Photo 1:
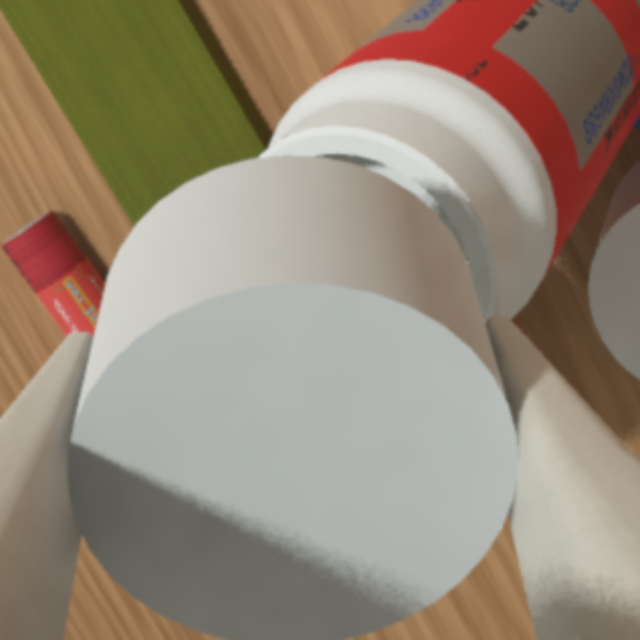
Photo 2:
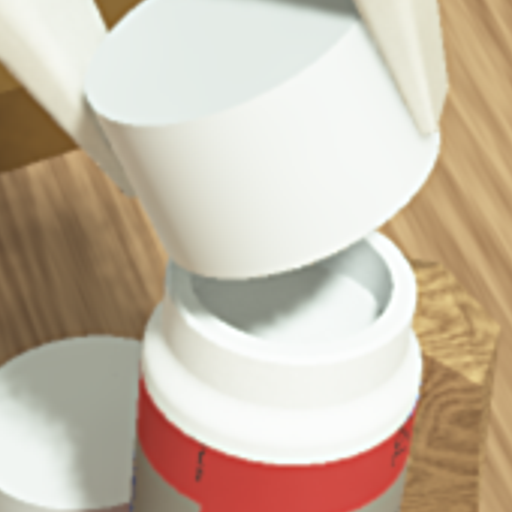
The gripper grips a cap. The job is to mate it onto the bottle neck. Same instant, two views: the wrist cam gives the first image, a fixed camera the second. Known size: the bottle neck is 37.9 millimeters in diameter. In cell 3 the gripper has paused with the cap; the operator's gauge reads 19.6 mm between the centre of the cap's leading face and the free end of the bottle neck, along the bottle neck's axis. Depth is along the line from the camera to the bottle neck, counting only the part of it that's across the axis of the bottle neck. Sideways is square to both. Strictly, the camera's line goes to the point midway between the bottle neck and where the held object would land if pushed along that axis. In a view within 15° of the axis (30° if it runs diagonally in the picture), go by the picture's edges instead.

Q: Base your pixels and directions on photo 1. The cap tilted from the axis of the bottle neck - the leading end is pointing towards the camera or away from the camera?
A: away
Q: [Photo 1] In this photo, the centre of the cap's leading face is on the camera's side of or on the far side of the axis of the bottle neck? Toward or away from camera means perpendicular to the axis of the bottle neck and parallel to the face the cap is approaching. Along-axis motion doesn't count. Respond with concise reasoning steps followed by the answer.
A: Photo 1: leading end at [291, 323], bottle neck at [358, 262]
Photo 2: leading end at [299, 183], bottle neck at [291, 277]
Let g be the gap along the axis, d the offset away from photo 1's camera, and s the offset to the right in photo 1
s ≈ -1.3 mm
In photo 1 it looks 10.5 mm out along the axis: 0.62 g + 0.79 d + 0.01 s = 10.5
In photo 2 it looks -0.4 mm across the axis (right is positive): 0.67 d - 0.74 s = -0.4
Solving: g = 19.5 mm, d = -2.0 mm
So: camera's side
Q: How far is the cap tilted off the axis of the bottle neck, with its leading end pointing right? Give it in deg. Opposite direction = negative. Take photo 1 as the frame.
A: -22
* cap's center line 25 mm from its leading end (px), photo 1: [295, 461]
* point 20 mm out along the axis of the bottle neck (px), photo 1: [289, 343]
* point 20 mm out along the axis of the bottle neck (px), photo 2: [304, 172]
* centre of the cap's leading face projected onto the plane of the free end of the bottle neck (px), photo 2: [287, 287]
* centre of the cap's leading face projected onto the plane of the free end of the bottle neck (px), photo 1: [358, 246]
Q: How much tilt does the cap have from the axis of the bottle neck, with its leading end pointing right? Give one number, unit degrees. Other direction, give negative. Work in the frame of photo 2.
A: 27
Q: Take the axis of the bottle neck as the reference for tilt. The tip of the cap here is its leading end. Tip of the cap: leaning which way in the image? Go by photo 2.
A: Right
